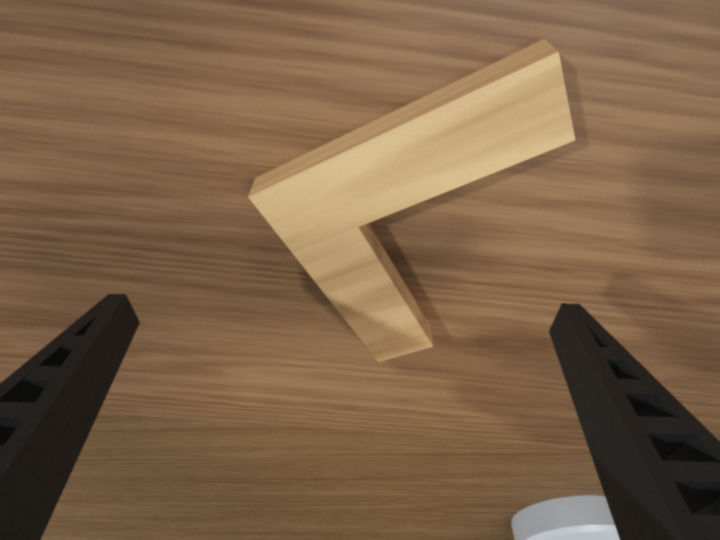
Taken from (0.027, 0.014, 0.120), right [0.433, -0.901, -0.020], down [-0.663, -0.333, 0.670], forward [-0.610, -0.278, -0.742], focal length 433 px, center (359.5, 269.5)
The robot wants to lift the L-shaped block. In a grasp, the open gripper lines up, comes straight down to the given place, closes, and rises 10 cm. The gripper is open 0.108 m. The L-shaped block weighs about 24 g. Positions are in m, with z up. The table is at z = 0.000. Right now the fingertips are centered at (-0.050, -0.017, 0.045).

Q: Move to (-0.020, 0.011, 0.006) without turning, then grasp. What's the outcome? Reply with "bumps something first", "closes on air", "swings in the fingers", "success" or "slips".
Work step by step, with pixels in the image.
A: Open fingertips: (97, 99) and (505, 106)
Their height above the table: 0.006 m
Way in: a finger hits the L-shaped block at (514, 93).
Answer: bumps something first

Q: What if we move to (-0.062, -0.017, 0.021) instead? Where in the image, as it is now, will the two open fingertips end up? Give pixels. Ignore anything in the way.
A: (160, 275) and (503, 282)

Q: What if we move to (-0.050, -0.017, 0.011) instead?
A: (177, 228) and (520, 235)

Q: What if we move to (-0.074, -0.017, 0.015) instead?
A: (160, 288) and (476, 295)

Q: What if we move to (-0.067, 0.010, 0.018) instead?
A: (73, 252) and (421, 259)

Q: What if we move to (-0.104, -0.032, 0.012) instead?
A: (191, 340) and (461, 346)

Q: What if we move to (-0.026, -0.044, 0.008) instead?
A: (283, 200) and (640, 207)

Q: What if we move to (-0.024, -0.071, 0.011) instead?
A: (368, 232) and (715, 239)
